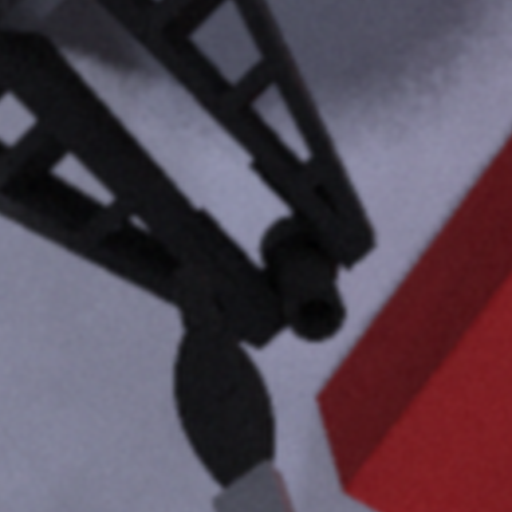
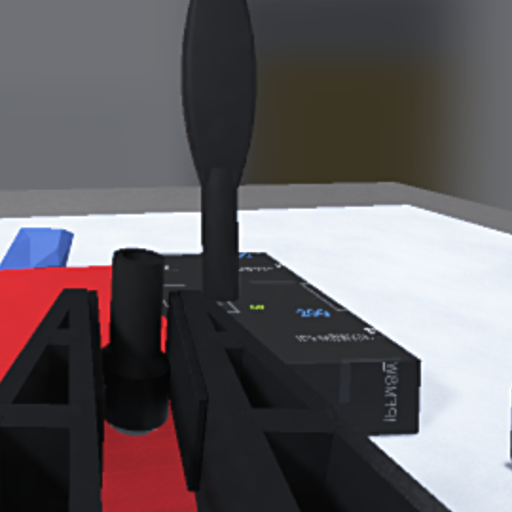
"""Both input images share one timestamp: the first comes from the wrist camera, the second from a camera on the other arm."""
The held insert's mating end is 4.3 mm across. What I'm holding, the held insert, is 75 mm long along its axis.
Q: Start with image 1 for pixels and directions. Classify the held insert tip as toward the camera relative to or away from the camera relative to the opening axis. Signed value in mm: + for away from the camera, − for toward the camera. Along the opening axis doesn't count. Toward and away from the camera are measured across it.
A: -8

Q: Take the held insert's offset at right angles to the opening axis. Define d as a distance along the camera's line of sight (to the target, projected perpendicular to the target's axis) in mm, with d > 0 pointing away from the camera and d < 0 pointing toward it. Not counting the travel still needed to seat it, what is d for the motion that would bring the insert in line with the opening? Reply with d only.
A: 8

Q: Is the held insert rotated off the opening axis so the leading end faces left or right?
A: Left

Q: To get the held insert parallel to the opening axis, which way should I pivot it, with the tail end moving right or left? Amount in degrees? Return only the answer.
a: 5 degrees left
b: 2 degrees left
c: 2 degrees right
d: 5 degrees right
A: a

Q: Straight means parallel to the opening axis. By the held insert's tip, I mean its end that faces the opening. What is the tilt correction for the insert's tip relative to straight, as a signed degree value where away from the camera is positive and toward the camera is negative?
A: +5°
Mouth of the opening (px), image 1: [316, 315]
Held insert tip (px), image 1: [188, 279]
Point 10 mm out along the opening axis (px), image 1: [327, 352]
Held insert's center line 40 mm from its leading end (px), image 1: [246, 483]
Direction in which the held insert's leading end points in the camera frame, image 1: [-0.11, -0.35, 0.93]
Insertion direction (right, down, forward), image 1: [-0.01, -0.29, 0.96]
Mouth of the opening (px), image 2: [138, 255]
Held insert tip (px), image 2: [220, 296]
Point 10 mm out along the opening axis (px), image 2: [141, 186]
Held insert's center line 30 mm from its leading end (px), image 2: [217, 45]
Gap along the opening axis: 0 mm
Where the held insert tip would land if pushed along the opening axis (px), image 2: [220, 300]
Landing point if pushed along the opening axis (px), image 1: [188, 278]

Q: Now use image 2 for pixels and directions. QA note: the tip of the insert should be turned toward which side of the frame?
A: Left
